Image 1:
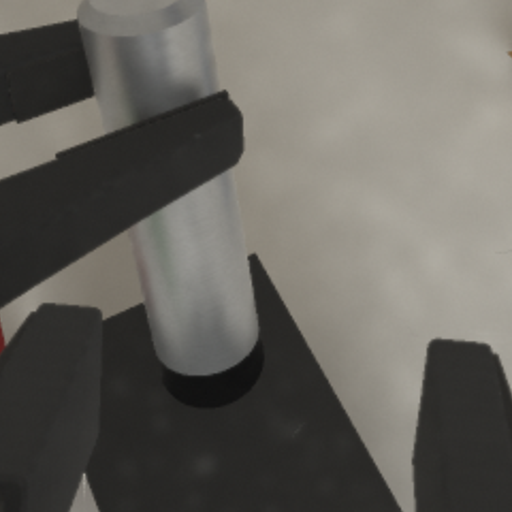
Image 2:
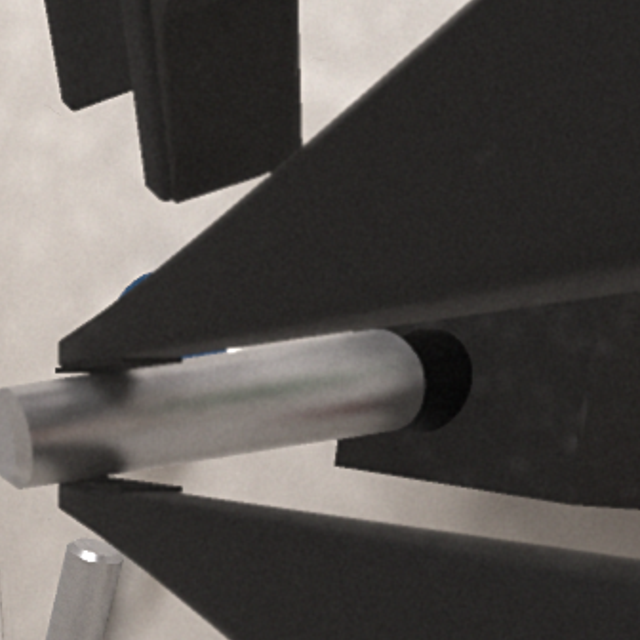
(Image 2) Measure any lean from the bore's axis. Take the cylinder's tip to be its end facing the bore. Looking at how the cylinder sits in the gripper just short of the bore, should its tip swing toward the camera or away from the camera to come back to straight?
Its tip should swing 3° away from the camera.

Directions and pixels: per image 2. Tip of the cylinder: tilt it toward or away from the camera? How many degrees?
Away, 3°

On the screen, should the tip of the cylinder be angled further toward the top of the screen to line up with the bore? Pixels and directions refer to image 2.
No
